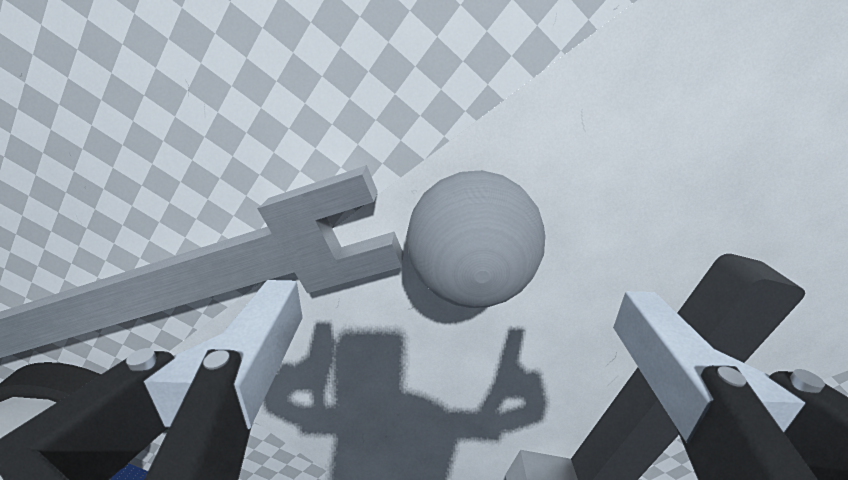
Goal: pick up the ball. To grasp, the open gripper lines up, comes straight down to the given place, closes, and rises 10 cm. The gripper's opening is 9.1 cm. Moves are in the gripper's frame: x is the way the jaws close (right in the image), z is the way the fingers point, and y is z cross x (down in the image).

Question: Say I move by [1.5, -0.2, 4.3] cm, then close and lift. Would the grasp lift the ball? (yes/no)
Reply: yes

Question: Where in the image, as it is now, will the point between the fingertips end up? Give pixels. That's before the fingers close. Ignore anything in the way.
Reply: [490, 233]

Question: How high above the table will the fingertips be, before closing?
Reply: 3.5 cm
